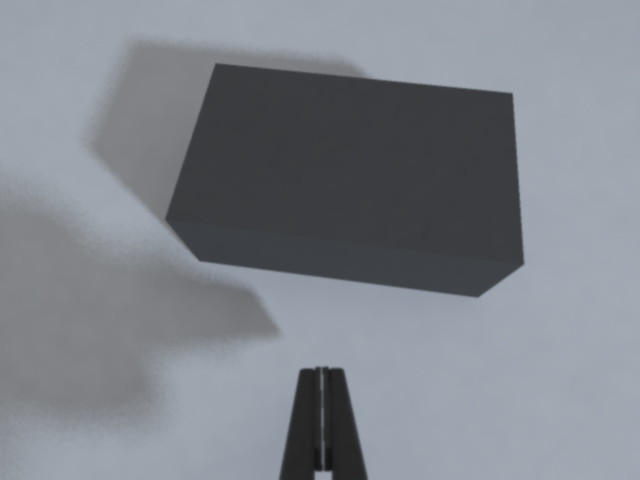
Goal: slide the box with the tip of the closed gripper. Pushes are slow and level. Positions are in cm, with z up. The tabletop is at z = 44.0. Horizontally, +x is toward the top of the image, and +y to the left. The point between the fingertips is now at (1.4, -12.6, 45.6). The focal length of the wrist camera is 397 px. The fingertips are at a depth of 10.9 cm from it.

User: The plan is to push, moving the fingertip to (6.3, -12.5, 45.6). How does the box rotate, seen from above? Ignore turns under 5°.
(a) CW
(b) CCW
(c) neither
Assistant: a

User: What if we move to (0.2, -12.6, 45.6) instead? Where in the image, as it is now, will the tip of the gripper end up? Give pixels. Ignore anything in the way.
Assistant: (322, 426)
